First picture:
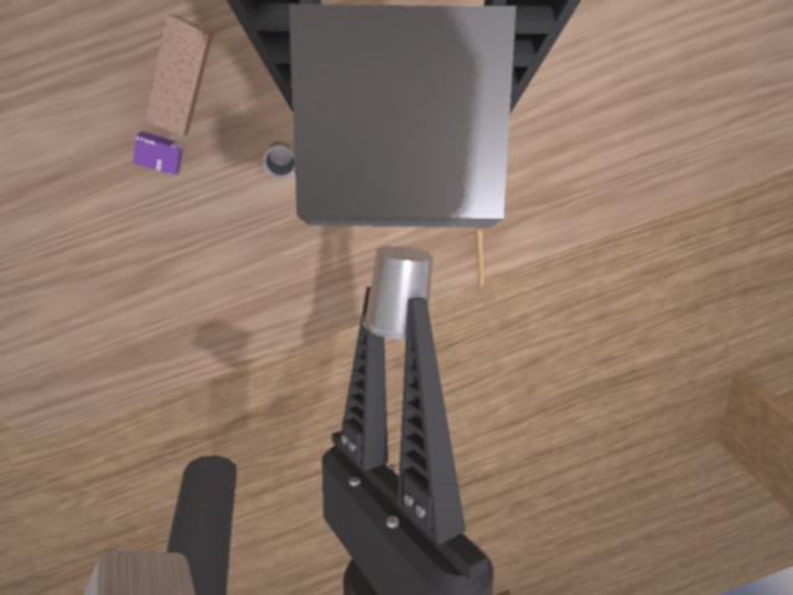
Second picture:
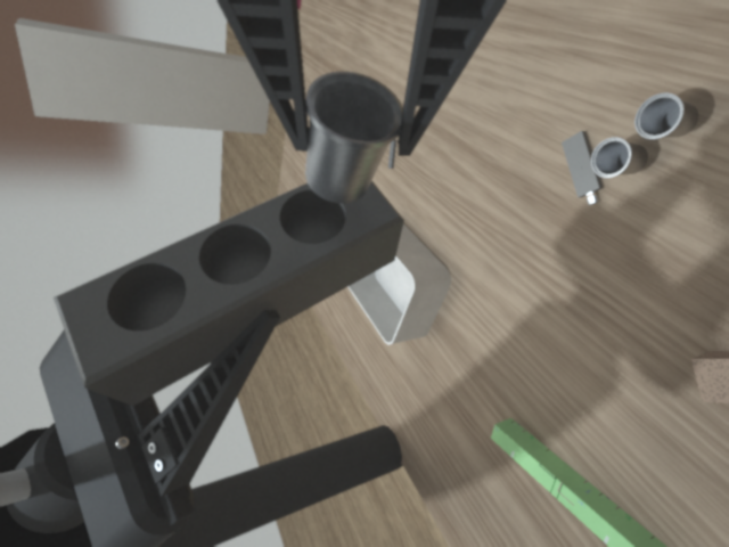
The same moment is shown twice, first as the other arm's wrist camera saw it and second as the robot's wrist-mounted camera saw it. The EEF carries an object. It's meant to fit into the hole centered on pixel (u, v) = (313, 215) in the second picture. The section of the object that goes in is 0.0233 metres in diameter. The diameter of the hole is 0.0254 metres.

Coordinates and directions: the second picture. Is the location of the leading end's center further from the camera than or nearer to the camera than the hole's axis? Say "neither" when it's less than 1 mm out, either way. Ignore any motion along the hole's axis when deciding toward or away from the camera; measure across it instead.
further
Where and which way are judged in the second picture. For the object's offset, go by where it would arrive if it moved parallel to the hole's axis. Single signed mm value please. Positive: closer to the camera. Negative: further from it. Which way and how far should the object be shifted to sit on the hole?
6.5
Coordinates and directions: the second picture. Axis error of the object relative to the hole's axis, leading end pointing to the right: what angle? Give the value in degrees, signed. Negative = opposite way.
-11
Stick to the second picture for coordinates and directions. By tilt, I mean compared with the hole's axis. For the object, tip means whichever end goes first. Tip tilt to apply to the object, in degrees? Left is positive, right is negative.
-11°
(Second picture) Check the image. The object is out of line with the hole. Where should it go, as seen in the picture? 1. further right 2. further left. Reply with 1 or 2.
2
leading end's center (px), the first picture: (404, 253)
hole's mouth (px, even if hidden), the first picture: (402, 218)
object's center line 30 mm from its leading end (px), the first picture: (396, 320)
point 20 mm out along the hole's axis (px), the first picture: (402, 271)
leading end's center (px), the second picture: (337, 177)
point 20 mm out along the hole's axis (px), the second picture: (309, 180)
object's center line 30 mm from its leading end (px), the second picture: (355, 110)
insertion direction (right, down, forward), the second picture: [-0.05, 0.45, 0.89]
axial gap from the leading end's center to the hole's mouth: 14.0 mm
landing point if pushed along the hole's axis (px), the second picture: (338, 201)
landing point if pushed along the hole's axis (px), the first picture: (405, 218)
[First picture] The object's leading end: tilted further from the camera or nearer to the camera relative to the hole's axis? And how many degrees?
nearer, 9°
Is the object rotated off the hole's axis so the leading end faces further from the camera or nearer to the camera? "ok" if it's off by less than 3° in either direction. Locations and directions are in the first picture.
nearer
